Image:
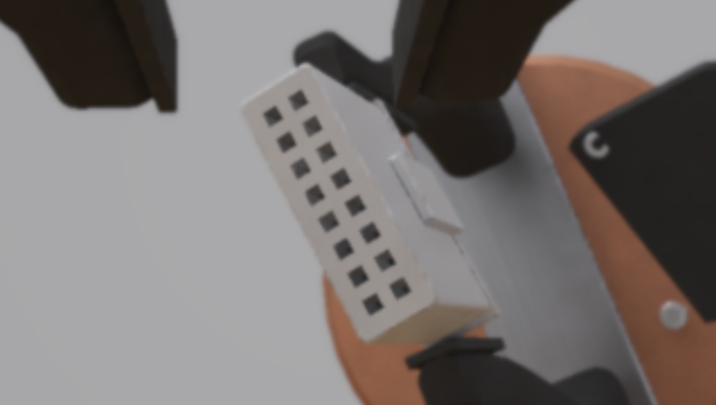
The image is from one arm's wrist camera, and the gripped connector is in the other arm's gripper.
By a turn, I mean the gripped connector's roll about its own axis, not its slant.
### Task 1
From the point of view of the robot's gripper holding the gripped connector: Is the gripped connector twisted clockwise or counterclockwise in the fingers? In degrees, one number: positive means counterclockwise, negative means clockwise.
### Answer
-7

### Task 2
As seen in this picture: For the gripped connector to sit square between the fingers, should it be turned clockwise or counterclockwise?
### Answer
Clockwise
